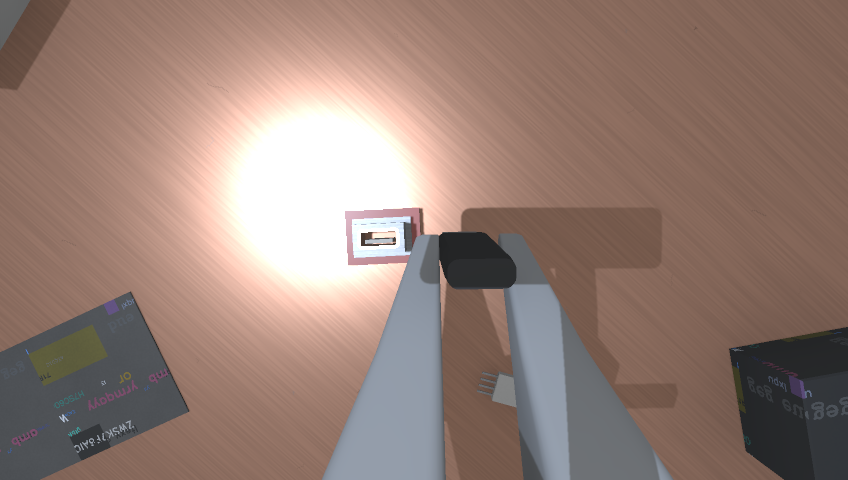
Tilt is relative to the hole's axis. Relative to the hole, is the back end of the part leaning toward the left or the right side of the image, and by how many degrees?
Toward the right side, 2 degrees
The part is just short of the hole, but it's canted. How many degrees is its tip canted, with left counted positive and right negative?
+2°
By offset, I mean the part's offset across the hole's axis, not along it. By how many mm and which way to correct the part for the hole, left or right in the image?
28 mm left
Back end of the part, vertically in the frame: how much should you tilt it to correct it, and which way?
7°, up
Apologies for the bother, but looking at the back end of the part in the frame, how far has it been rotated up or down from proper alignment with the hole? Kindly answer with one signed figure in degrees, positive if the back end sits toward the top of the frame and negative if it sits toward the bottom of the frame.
-7°
